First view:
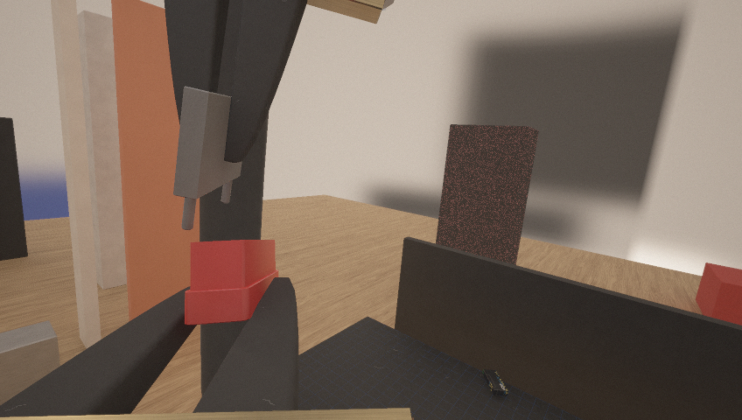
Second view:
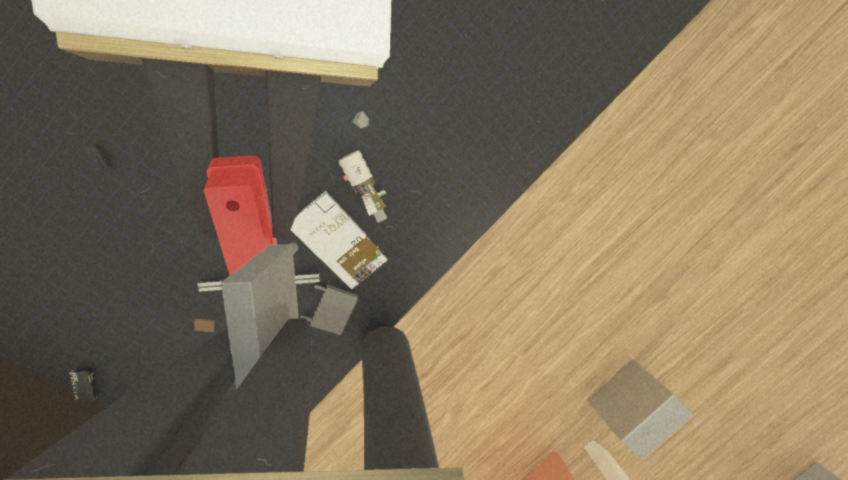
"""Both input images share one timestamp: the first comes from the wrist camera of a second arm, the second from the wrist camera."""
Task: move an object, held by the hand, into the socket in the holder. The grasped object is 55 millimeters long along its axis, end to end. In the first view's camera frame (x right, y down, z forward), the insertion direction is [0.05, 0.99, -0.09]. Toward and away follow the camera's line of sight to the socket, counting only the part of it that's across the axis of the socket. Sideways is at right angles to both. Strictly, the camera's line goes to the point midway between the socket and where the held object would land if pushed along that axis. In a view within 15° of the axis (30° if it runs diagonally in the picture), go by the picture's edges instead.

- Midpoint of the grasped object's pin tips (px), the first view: [208, 213]
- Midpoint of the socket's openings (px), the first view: [242, 240]
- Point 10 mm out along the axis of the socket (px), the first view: [241, 217]
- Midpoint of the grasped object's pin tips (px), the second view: [297, 295]
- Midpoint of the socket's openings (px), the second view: [244, 251]
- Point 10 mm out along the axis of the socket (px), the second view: [242, 265]
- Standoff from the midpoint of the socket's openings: 13.7 mm
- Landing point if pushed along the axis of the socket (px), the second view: [297, 276]
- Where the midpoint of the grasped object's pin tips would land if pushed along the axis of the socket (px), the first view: [208, 242]
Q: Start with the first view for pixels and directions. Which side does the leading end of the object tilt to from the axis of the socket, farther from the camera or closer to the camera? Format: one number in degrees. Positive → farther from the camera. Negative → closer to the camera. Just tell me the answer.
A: 23.8
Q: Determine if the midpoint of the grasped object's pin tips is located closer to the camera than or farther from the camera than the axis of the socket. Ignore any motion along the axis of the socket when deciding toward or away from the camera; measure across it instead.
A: Farther
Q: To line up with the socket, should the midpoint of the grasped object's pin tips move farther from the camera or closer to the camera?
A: Closer
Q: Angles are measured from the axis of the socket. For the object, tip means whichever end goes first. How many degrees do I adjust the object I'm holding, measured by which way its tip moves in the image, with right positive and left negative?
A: 7.3°
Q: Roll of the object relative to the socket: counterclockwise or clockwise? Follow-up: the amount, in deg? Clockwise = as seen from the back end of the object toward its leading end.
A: 0.0°
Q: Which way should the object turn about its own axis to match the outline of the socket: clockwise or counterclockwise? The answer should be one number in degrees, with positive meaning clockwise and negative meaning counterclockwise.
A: 0.0
